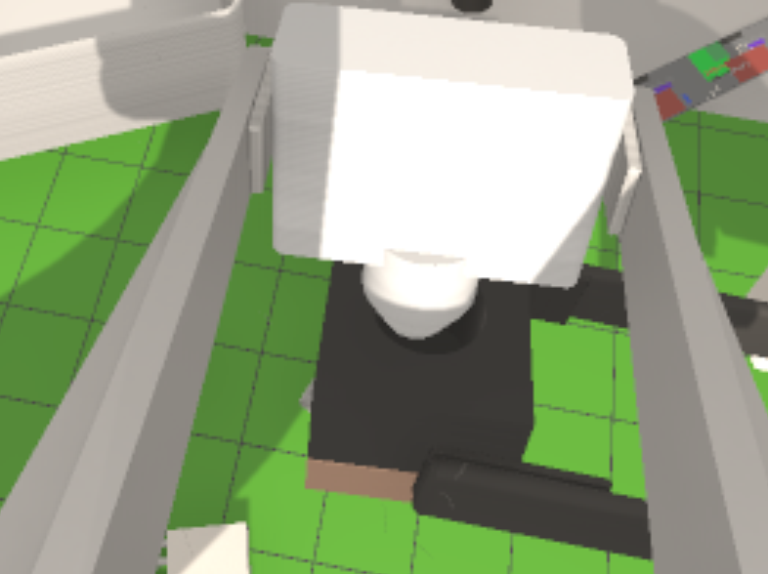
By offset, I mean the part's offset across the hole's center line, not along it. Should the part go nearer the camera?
No
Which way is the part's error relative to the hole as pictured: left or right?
Left
